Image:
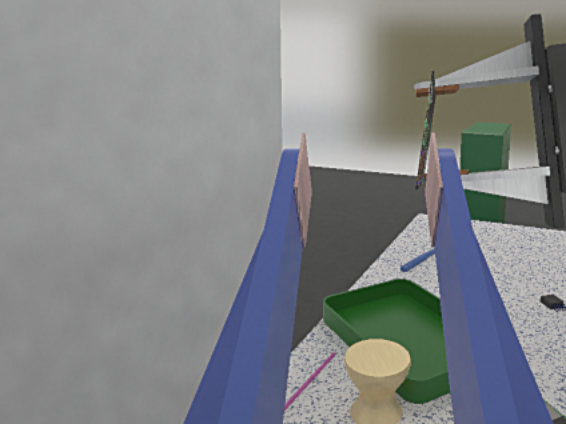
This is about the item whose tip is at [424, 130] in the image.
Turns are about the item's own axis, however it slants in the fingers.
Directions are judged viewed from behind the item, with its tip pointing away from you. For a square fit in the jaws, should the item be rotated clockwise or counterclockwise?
clockwise
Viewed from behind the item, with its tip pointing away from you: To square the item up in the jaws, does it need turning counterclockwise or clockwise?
clockwise
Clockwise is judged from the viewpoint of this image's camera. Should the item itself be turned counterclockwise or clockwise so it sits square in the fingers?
counterclockwise
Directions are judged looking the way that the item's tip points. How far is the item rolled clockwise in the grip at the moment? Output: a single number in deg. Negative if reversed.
-14
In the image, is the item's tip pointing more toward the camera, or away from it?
toward
